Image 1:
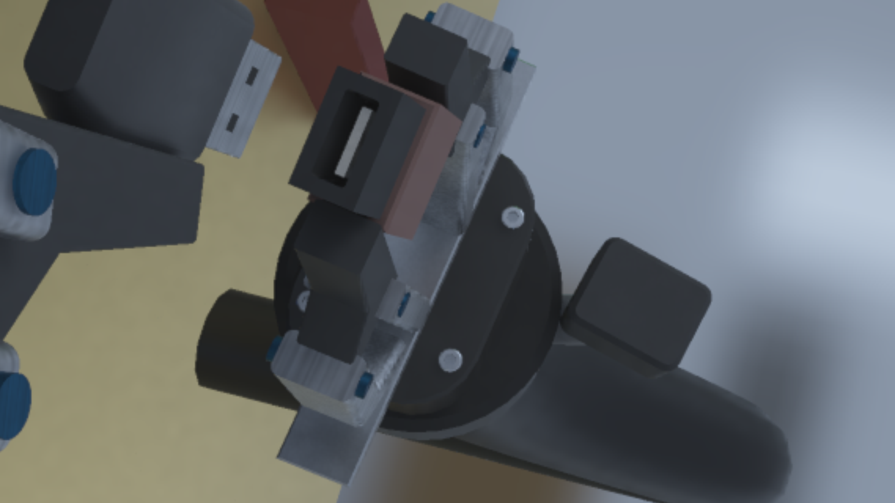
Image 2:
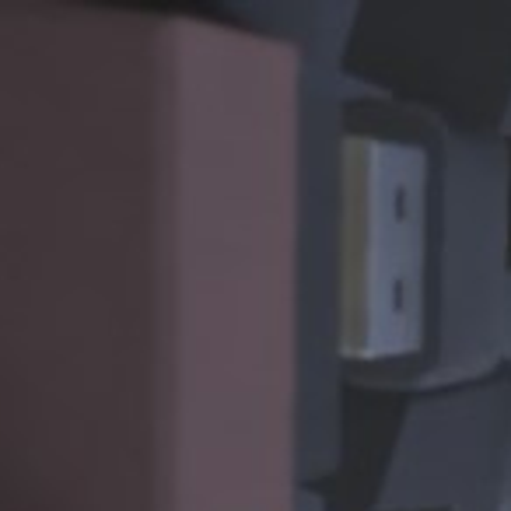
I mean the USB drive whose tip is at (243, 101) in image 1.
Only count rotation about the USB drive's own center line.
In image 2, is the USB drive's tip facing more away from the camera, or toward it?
Toward
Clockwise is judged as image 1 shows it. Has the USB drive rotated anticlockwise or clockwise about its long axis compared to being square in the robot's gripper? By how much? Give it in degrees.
Clockwise, 16°
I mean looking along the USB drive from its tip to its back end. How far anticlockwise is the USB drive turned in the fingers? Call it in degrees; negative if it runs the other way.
+16
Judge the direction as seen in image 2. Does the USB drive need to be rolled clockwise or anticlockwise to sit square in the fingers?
Clockwise
